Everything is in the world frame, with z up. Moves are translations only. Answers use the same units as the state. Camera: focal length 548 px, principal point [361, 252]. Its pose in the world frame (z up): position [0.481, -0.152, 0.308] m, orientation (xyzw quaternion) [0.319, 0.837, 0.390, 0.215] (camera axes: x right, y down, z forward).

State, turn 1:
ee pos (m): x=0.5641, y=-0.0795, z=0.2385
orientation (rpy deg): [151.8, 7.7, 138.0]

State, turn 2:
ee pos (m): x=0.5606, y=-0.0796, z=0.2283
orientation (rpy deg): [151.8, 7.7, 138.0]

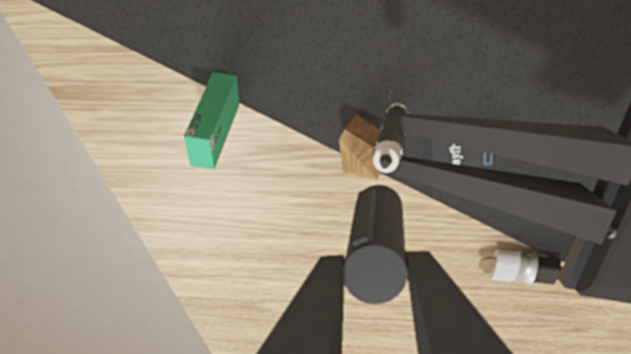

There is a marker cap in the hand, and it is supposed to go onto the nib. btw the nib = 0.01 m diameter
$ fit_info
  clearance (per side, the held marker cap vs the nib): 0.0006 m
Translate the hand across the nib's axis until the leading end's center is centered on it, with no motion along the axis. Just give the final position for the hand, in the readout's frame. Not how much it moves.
x=0.5577, y=-0.0833, z=0.2258
